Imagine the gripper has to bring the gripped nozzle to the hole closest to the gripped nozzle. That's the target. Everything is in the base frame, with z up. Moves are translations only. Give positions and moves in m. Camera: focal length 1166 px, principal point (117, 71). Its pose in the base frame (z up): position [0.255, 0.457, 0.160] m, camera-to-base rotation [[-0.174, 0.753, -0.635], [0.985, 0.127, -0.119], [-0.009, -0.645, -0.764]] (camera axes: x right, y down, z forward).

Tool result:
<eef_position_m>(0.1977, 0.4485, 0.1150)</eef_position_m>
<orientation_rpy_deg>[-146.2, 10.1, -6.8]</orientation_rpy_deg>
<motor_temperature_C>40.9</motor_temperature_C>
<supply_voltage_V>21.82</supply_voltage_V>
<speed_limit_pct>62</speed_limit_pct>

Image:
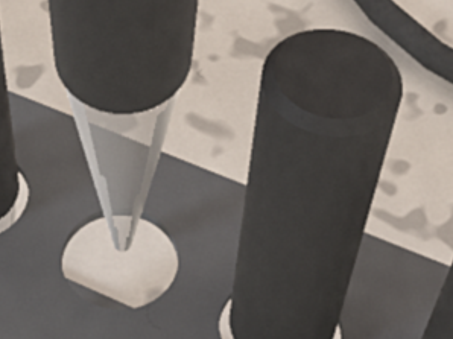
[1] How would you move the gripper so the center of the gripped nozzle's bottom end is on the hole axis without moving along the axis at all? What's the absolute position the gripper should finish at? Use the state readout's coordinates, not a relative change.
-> (0.1994, 0.4485, 0.1150)
